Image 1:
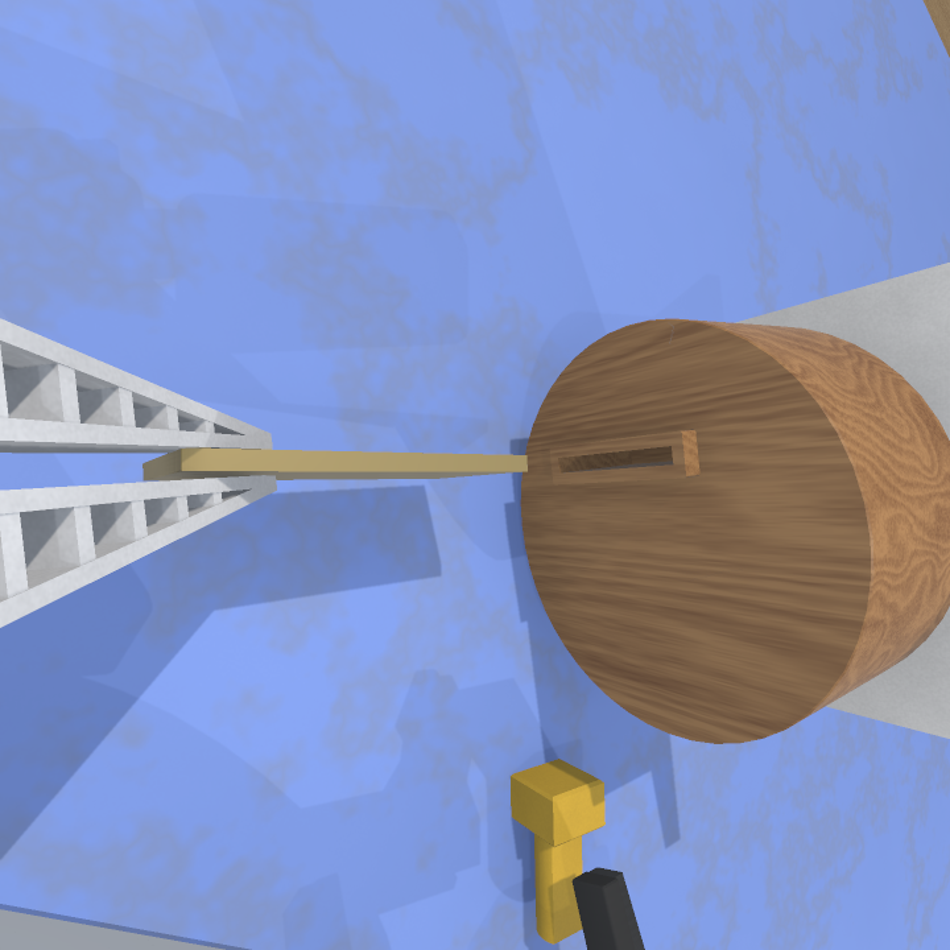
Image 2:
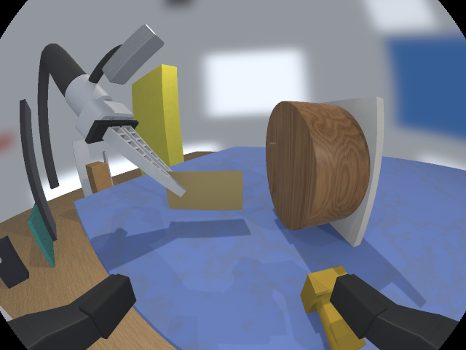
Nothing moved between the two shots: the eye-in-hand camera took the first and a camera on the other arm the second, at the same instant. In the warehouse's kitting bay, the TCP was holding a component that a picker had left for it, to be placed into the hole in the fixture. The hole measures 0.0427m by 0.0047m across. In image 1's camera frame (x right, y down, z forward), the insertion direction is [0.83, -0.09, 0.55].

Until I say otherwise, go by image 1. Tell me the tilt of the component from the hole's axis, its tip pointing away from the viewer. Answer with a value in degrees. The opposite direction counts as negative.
3
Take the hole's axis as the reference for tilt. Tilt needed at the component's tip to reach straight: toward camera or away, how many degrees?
Toward, 3°
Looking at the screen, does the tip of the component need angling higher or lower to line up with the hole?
Higher
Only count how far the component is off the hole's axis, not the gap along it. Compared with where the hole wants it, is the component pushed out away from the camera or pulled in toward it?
Pushed out
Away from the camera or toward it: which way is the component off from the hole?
away
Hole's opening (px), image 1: [609, 461]
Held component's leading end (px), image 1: [478, 468]
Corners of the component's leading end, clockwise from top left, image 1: [437, 465], [527, 455], [528, 471], [437, 478]
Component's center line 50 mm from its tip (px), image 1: [307, 467]
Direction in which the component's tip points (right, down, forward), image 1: [0.80, 0.00, 0.60]
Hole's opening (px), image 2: [270, 167]
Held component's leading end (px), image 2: [242, 190]
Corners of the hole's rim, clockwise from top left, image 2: [269, 146], [270, 147], [271, 188], [269, 187]
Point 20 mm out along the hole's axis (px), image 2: [250, 169]
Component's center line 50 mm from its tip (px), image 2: [194, 191]
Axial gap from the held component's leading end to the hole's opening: 29 mm
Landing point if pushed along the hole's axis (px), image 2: [269, 188]
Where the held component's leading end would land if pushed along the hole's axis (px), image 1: [556, 459]
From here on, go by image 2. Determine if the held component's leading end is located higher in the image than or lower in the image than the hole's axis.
Lower
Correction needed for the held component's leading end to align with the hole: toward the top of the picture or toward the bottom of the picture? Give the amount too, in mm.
Up, 21 mm
